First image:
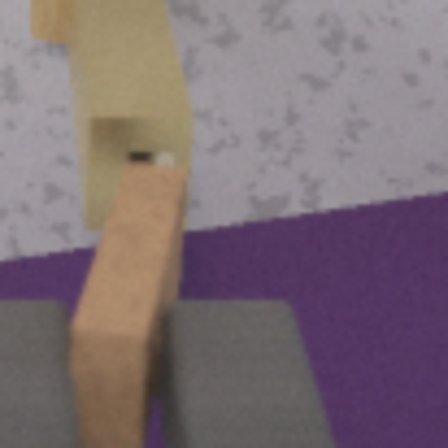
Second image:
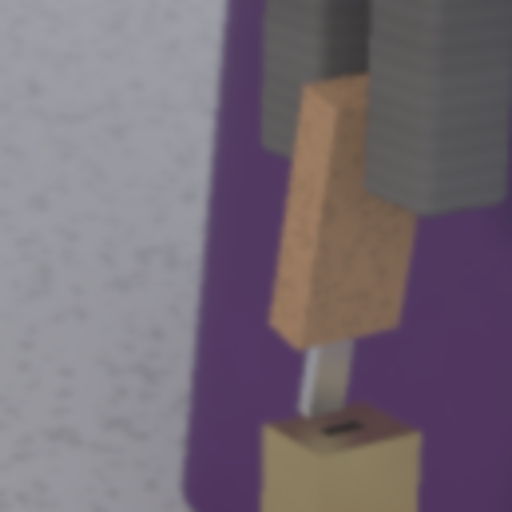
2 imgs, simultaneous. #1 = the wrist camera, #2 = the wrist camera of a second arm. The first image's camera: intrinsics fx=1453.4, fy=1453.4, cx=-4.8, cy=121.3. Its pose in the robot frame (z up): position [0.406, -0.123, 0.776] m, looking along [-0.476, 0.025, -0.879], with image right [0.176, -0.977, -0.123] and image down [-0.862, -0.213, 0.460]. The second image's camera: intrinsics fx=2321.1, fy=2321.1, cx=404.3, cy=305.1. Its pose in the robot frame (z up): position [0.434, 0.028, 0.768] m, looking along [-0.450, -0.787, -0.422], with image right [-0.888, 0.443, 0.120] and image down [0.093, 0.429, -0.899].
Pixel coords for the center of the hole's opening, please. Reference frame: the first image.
(138, 174)
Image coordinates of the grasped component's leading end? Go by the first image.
(166, 172)
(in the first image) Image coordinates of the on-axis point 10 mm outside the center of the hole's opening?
(150, 238)
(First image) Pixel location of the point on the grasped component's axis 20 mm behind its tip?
(132, 300)
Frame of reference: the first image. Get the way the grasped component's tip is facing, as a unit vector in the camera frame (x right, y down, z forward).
[0.22, -0.42, 0.88]
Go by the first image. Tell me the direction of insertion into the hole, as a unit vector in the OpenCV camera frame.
[0.00, -0.46, 0.89]
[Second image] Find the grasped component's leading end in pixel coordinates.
(320, 410)
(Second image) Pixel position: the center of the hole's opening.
(342, 428)
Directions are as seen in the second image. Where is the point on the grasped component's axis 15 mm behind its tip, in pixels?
(343, 266)
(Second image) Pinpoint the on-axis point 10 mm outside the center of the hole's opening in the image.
(346, 322)
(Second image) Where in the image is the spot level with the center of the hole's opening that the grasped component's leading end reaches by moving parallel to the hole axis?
(320, 422)
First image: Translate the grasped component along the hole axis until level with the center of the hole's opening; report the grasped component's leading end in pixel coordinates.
(165, 165)
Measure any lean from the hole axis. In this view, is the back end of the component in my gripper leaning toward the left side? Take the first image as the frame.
Yes
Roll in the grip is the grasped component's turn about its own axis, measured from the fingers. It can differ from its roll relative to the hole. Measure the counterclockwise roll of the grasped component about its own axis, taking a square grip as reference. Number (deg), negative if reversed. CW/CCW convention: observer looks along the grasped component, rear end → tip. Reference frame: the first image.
0
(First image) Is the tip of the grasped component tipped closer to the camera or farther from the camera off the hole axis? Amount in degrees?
5° farther
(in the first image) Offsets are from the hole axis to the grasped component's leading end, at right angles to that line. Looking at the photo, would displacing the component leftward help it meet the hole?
Yes
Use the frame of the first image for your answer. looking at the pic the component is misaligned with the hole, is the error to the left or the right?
to the right
